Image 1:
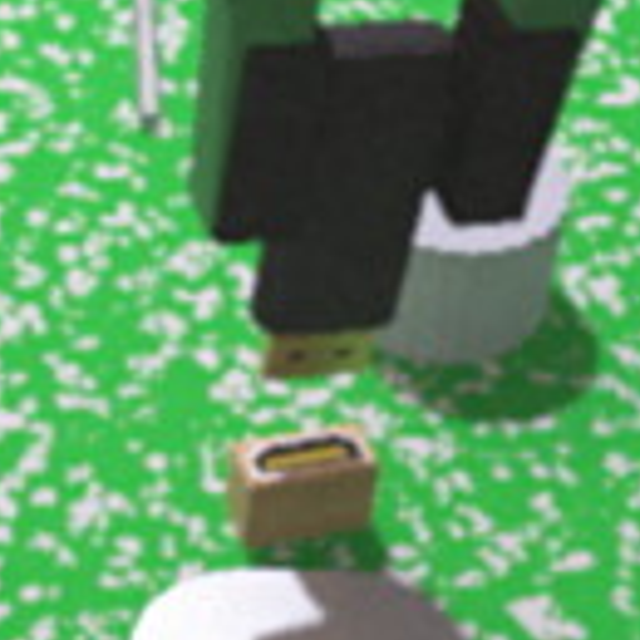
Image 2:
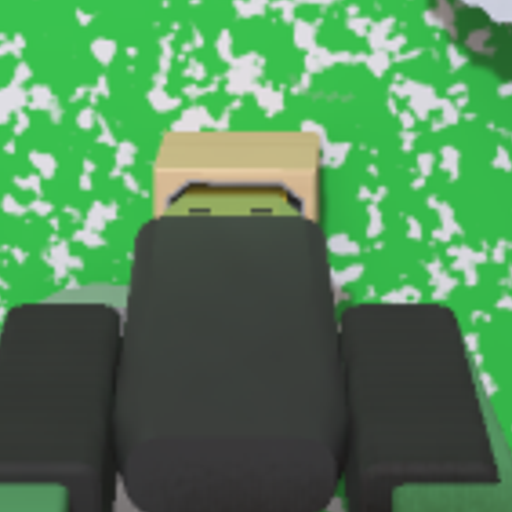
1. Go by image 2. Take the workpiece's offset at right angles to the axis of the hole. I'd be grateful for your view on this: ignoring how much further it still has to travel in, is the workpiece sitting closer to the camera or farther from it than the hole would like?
closer
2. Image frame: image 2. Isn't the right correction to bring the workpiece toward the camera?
No
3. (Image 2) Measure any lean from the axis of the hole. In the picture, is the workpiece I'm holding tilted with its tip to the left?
Yes
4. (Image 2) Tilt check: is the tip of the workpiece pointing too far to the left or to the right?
left
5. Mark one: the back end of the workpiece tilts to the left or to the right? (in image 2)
right
